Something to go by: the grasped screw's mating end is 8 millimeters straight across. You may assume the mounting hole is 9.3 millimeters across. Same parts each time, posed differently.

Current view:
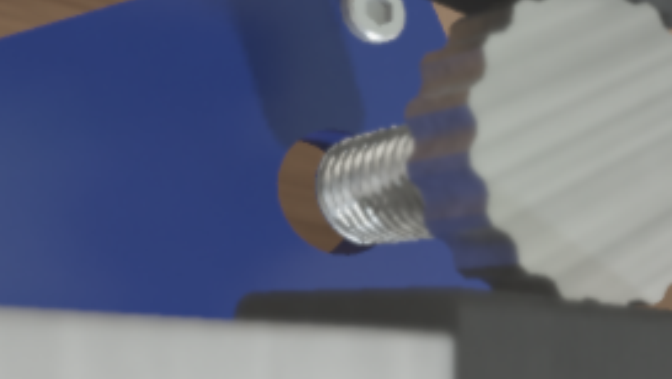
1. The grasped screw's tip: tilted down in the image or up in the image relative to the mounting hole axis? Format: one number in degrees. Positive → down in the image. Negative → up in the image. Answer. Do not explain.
0
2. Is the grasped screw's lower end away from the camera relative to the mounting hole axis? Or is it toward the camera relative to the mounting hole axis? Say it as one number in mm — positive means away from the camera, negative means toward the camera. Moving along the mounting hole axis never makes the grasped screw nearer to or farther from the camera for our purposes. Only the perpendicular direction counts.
-0.1
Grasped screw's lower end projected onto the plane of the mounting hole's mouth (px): [339, 195]
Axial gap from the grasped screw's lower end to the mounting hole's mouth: 3.6 mm

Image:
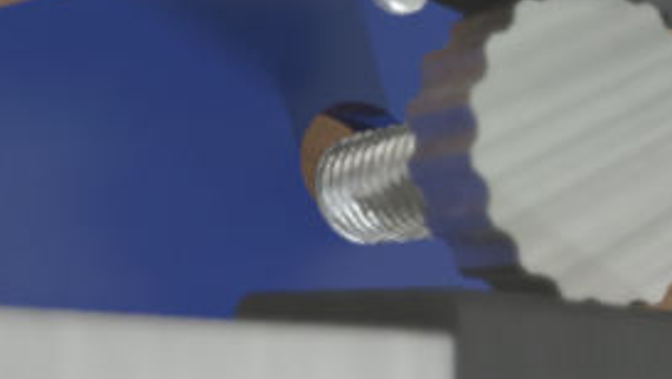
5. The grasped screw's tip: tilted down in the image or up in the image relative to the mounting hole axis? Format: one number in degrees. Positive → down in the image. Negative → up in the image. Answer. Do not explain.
0
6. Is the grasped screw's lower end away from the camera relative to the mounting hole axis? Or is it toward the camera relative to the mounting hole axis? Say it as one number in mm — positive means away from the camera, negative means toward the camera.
-0.6
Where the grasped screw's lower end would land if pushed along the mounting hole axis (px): [362, 190]
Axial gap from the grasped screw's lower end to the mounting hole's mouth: 0.2 mm

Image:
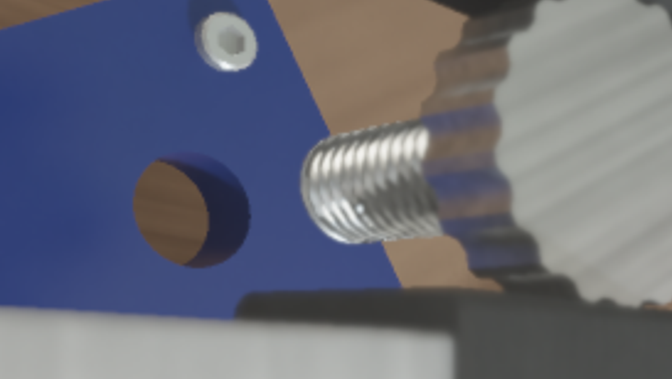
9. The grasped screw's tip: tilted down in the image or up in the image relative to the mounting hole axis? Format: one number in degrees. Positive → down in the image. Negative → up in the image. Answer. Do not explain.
0
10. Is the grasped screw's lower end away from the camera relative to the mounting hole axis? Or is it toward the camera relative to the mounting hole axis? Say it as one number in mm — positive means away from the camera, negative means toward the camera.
+0.2
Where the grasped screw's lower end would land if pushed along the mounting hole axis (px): [196, 211]
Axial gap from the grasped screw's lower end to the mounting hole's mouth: 20.8 mm

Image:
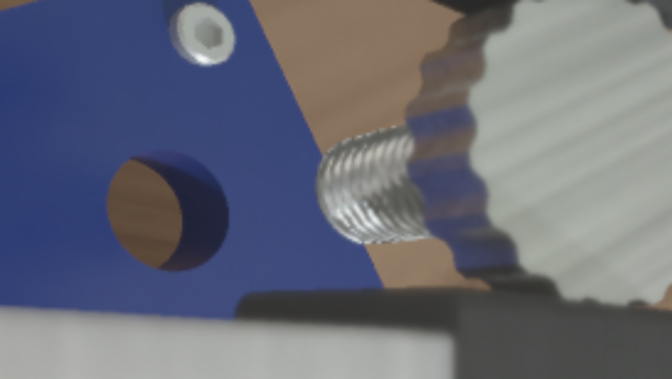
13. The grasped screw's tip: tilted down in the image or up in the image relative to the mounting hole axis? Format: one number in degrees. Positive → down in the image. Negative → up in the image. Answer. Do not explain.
+1
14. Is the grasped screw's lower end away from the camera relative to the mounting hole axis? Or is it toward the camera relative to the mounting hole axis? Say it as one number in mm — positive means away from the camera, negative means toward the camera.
+4.6
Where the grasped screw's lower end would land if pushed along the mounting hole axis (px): [228, 208]
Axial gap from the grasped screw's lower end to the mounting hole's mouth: 17.1 mm

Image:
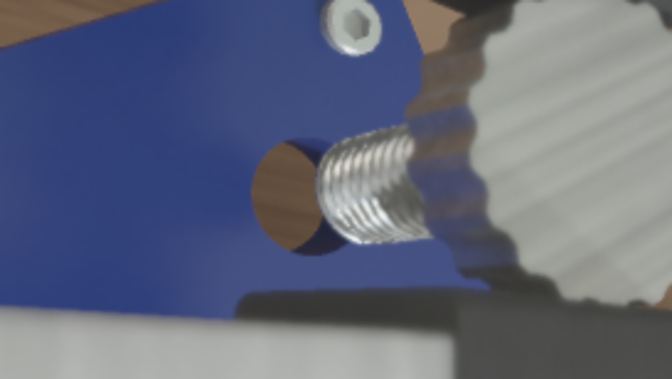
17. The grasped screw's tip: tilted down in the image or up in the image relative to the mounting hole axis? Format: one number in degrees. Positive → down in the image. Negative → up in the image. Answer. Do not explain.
+5
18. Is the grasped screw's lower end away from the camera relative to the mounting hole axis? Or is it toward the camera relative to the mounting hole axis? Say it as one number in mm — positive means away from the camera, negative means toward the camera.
-1.7
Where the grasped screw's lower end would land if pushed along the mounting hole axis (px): [289, 190]
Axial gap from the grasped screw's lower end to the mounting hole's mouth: 11.3 mm

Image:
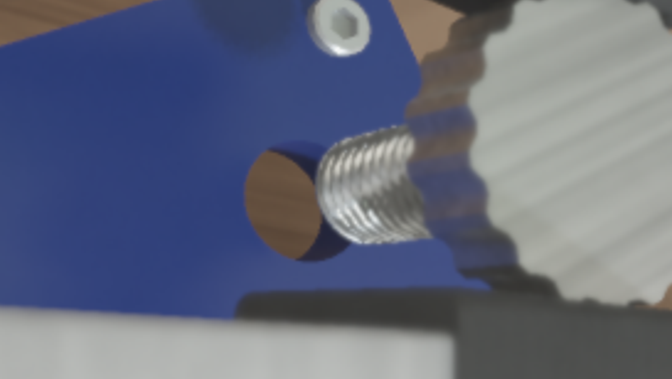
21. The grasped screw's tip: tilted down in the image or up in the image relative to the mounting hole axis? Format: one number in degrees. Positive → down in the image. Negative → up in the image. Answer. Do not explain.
0
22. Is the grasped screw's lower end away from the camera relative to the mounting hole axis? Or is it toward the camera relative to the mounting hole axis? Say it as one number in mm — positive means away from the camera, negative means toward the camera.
0.0
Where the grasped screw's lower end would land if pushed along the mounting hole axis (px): [306, 201]
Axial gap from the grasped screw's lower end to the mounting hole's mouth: 8.6 mm
